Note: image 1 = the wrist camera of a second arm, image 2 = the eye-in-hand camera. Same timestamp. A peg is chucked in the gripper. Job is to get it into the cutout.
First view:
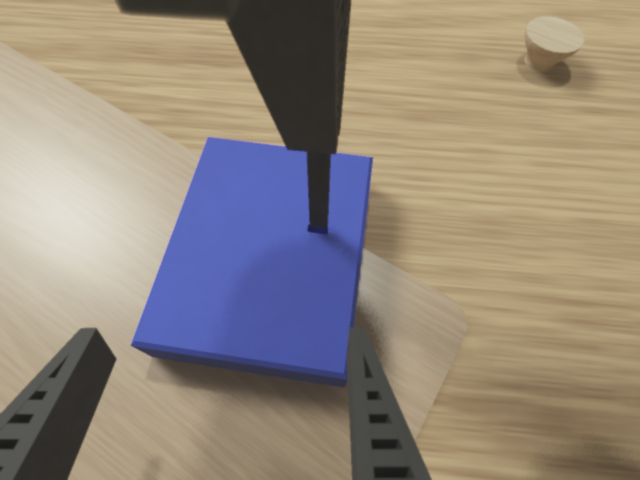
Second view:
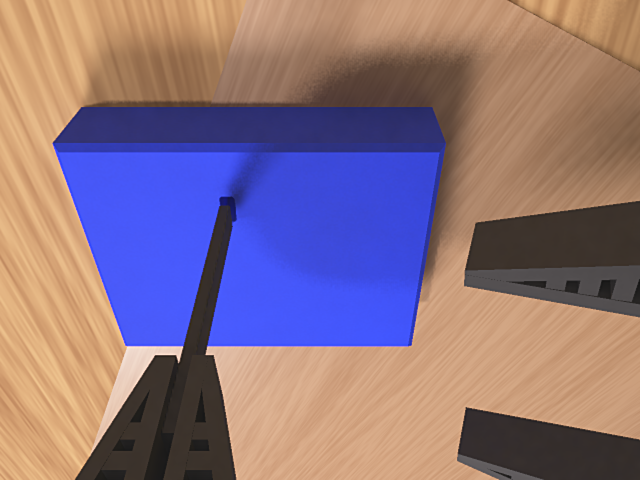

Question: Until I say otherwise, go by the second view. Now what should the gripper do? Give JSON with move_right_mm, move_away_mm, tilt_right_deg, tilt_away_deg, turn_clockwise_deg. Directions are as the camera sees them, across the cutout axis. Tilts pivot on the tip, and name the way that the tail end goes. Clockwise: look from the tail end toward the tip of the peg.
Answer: {"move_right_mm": 0.1, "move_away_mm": 0.4, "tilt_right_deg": 0, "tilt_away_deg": 0, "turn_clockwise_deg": 0}
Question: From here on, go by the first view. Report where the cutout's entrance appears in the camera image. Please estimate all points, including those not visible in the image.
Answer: (317, 229)
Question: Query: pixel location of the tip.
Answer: (318, 224)
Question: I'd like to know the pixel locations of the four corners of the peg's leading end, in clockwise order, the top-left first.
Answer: (310, 219), (328, 222), (327, 228), (309, 226)
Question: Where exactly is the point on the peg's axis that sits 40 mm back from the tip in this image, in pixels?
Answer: (318, 159)
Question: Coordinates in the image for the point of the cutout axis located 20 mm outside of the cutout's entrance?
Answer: (317, 202)
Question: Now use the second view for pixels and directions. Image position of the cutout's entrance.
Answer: (228, 209)
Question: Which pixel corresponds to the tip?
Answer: (225, 216)
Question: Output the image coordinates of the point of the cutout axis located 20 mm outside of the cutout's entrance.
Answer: (216, 258)
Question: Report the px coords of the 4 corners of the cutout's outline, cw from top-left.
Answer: (218, 196), (233, 196), (237, 221), (222, 221)
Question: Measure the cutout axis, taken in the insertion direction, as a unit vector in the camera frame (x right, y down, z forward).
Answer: [0.00, -0.63, 0.78]
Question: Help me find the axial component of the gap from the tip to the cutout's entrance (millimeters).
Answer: 3.9 mm
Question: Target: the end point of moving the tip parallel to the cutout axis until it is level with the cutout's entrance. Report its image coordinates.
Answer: (227, 208)
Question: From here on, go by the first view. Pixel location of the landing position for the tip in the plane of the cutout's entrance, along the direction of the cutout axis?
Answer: (318, 229)
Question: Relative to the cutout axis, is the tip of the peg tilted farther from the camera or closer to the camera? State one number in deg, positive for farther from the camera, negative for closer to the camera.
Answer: 0
